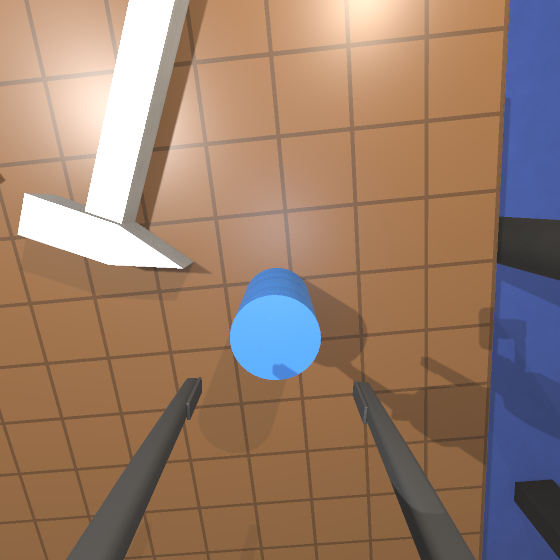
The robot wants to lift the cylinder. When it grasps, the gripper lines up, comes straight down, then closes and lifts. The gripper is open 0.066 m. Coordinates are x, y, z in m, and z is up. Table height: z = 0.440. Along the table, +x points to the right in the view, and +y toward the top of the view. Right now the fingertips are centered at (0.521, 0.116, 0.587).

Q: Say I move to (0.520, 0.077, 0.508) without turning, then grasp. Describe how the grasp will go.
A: The fingers miss it, and close on air.

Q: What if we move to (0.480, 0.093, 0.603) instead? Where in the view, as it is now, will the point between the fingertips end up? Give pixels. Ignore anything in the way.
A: (178, 457)

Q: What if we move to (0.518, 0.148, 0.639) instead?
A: (265, 380)

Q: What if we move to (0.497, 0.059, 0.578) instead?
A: (231, 477)

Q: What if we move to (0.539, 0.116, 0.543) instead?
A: (310, 344)
